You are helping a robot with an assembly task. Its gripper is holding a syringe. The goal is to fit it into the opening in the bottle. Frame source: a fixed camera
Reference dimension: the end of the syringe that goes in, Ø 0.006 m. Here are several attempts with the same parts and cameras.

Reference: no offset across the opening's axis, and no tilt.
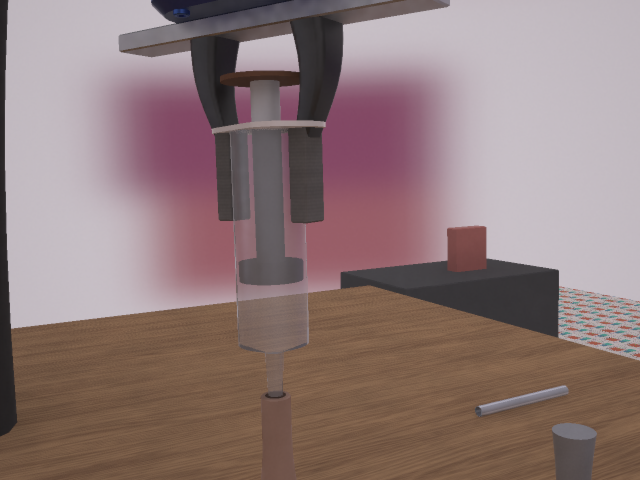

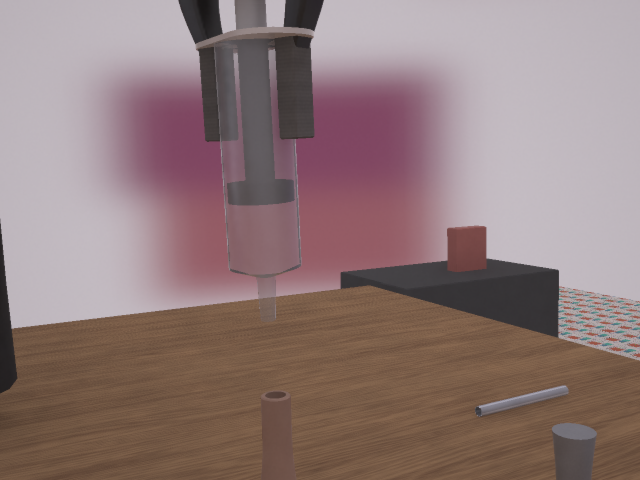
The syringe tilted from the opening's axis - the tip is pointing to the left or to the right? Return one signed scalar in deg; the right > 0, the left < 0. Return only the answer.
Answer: 1.2
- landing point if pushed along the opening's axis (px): [271, 397]

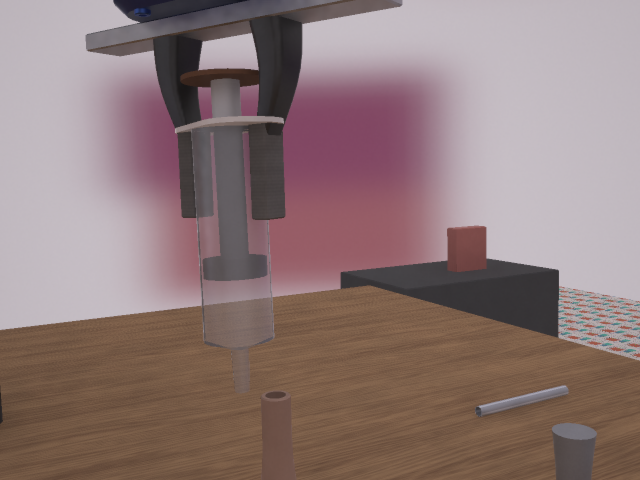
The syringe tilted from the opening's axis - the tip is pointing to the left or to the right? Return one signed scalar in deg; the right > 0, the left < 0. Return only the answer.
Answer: 0.9
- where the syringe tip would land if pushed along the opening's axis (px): [242, 394]

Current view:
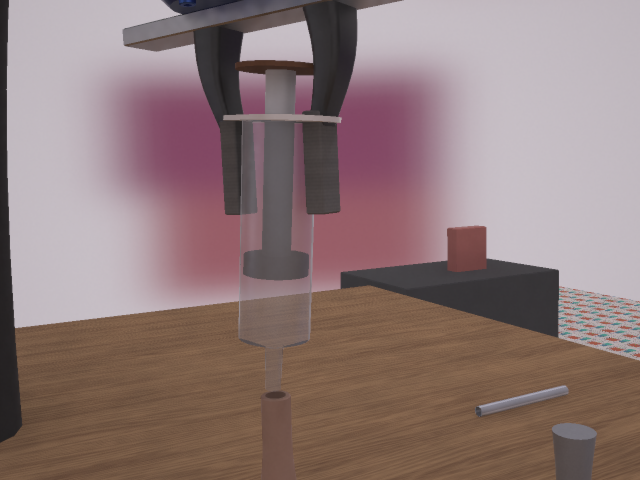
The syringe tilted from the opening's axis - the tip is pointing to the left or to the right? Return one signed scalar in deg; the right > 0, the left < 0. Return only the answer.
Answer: -3.3
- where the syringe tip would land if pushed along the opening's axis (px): [273, 396]

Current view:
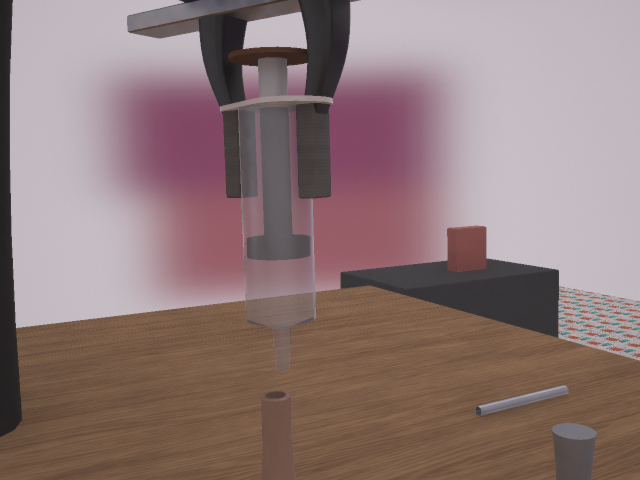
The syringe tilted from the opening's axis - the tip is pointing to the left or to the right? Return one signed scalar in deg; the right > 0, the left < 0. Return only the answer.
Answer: 0.0
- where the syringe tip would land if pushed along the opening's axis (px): [283, 391]

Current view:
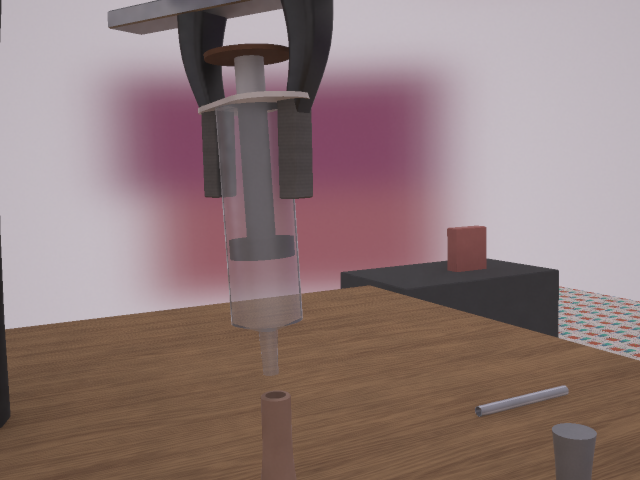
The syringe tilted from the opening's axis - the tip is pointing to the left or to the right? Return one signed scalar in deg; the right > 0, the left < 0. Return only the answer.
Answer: 1.9
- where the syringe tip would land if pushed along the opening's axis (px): [271, 396]

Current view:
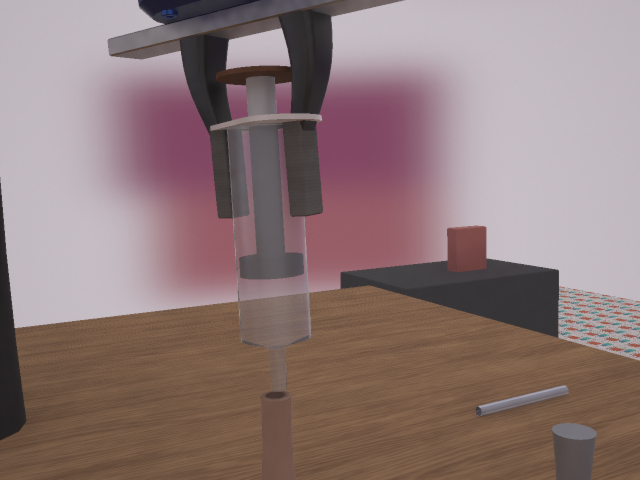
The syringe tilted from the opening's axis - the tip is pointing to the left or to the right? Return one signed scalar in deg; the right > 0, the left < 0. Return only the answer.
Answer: 1.5
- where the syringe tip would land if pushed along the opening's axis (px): [279, 394]

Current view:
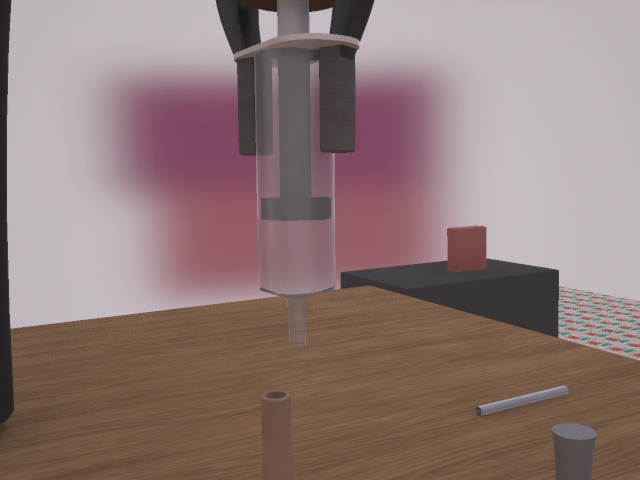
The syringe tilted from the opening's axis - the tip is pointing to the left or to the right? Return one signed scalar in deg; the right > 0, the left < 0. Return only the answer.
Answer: -1.0
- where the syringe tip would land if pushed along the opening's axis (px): [300, 411]
